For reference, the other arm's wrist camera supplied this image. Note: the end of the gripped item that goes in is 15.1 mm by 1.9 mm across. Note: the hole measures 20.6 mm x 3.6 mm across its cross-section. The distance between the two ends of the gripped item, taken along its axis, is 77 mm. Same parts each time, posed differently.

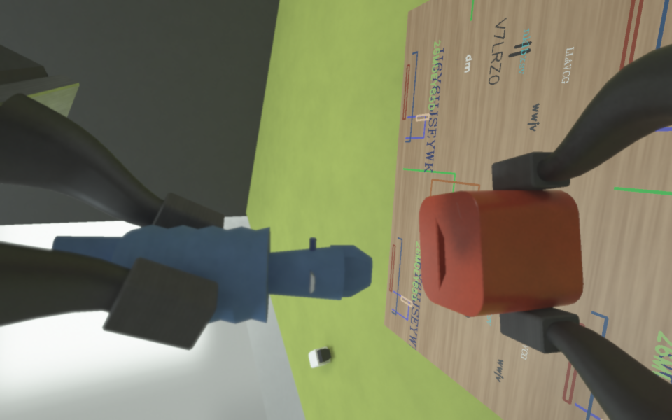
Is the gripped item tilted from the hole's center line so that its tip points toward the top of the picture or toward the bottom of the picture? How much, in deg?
Down, 4 degrees
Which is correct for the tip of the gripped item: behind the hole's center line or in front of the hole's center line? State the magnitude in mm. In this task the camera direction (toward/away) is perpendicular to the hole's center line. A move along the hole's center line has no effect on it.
In front, 2.9 mm
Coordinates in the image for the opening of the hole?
[441, 254]
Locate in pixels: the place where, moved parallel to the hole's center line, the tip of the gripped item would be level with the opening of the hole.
[448, 266]
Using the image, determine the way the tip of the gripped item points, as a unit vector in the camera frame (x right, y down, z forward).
[0.99, 0.02, 0.16]

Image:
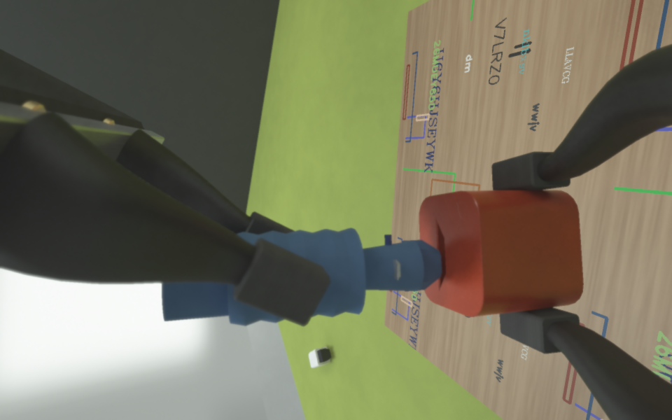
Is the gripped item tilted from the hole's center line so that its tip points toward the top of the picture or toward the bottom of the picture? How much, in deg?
0 degrees
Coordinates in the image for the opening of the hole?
[441, 254]
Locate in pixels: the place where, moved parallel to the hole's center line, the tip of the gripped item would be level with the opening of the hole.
[441, 263]
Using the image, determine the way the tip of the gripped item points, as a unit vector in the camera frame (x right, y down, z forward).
[0.97, -0.02, 0.24]

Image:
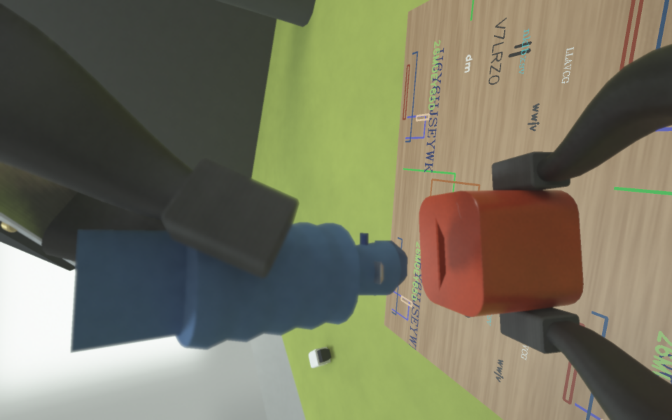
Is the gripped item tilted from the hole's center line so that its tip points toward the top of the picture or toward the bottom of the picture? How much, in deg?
0 degrees
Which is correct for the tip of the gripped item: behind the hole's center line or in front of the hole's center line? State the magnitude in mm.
In front, 0.4 mm
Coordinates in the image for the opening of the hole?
[441, 254]
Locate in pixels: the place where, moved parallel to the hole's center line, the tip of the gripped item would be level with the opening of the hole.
[442, 263]
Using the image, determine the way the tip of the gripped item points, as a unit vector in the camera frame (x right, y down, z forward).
[0.80, 0.05, 0.59]

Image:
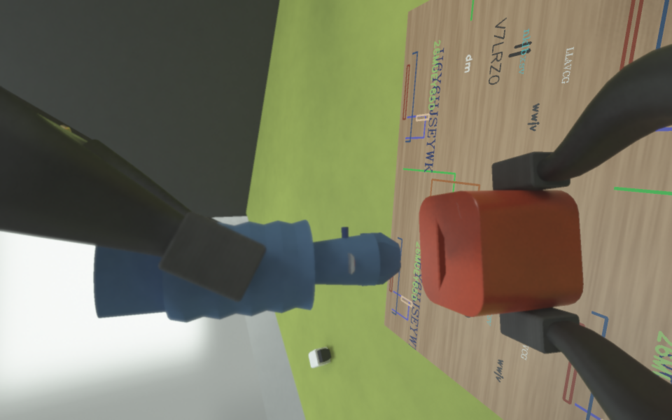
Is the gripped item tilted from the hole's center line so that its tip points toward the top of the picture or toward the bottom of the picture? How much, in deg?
0 degrees
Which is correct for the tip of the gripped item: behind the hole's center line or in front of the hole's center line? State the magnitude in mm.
0.0 mm
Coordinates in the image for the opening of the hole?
[441, 254]
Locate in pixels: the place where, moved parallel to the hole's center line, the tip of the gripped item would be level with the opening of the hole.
[441, 254]
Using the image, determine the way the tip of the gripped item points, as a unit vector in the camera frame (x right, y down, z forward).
[0.96, -0.02, 0.26]

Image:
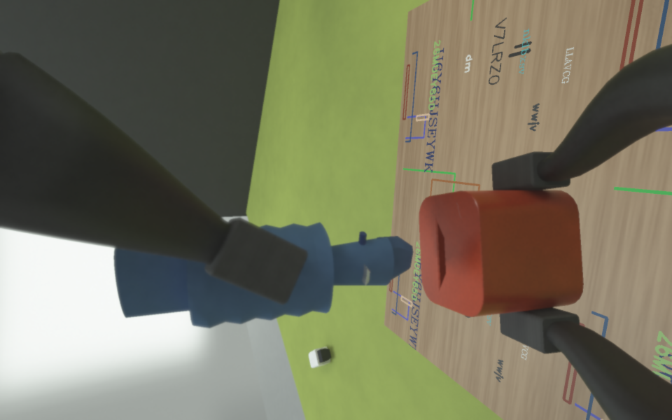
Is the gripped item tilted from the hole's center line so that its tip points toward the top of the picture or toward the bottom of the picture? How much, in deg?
Up, 1 degree
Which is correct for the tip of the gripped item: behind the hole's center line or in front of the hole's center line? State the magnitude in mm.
Behind, 1.8 mm
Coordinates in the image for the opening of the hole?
[441, 254]
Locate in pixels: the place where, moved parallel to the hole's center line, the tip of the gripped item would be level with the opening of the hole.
[438, 257]
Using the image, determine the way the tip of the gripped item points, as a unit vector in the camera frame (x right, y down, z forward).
[0.96, -0.04, 0.29]

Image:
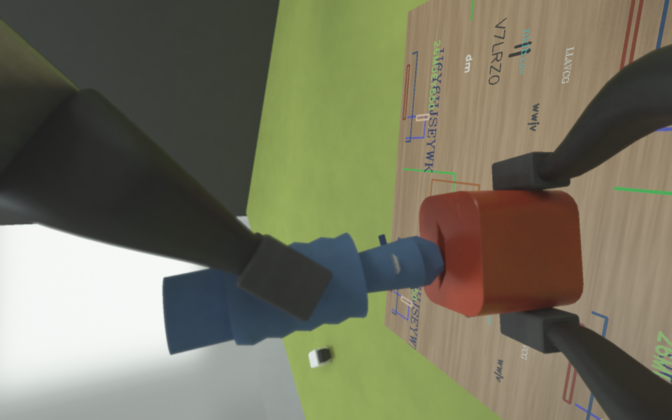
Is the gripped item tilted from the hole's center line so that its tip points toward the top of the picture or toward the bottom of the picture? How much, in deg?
Up, 8 degrees
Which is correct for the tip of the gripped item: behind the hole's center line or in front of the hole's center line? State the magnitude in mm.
In front, 0.7 mm
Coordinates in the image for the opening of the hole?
[441, 254]
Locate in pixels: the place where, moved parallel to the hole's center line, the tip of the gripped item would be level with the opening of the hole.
[442, 255]
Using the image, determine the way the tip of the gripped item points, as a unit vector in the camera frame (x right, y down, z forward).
[0.96, -0.16, 0.22]
